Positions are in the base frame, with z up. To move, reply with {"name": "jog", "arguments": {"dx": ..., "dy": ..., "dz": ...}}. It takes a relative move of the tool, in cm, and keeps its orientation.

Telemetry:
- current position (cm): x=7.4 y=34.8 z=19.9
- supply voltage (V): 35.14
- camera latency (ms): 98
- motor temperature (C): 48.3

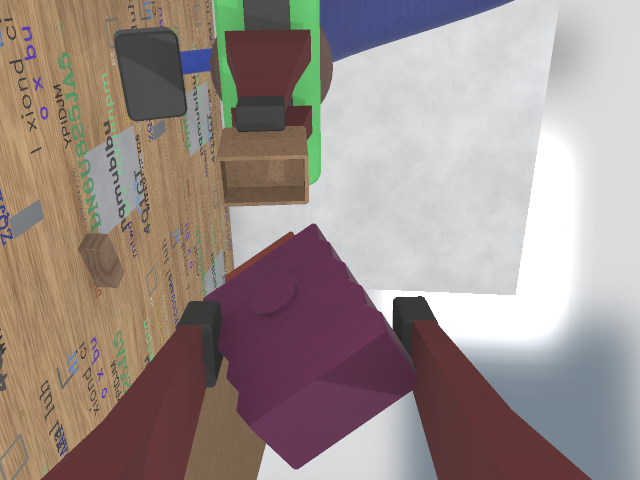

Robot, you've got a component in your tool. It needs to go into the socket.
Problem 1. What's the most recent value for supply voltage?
35.14 V
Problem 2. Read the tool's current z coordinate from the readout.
19.9
